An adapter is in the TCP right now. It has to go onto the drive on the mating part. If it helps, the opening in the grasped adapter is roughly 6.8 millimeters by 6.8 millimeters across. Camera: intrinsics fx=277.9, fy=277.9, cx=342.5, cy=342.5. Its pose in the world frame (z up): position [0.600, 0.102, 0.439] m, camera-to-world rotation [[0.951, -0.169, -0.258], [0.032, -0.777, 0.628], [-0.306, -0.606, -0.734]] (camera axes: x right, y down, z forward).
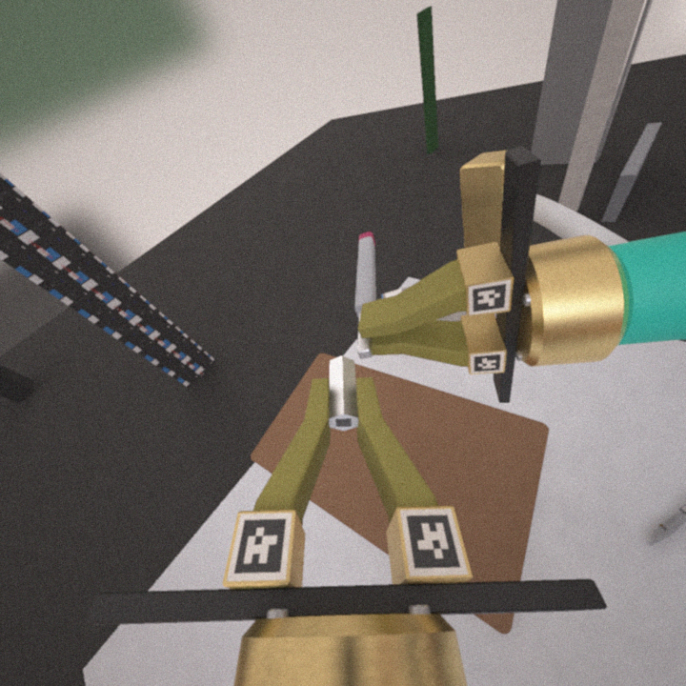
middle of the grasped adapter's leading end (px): (342, 364)
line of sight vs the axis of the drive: 47°
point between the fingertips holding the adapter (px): (342, 393)
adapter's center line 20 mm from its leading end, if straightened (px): (339, 398)
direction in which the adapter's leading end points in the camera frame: [-0.02, -0.70, 0.71]
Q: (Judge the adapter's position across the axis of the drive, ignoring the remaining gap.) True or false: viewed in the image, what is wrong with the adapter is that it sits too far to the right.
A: False
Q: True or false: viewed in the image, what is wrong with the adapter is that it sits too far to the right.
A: False
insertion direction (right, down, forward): [0.07, -0.70, 0.71]
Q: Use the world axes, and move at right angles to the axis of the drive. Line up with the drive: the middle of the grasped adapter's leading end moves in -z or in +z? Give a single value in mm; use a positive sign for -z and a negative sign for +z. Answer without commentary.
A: 3.0
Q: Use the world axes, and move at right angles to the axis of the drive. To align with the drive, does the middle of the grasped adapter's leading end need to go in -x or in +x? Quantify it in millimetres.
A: 10.7 mm +x
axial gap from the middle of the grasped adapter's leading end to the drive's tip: 6.9 mm
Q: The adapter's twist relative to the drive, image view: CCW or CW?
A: CW
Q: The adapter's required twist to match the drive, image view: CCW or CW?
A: CCW
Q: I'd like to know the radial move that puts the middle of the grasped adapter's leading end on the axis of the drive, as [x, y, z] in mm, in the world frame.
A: [10.7, -0.4, -3.0]
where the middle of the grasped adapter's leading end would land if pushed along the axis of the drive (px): (343, 354)
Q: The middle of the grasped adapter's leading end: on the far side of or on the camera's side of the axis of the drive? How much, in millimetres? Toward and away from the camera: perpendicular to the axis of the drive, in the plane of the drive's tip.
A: 0.4 mm to the far side
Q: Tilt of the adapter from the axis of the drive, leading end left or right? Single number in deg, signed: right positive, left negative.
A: -5
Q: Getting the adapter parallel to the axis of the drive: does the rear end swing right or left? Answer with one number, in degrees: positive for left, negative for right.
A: 5
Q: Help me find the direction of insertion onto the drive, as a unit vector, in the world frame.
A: [0.00, 0.99, -0.12]
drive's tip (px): (364, 355)
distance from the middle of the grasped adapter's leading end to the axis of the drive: 11.1 mm
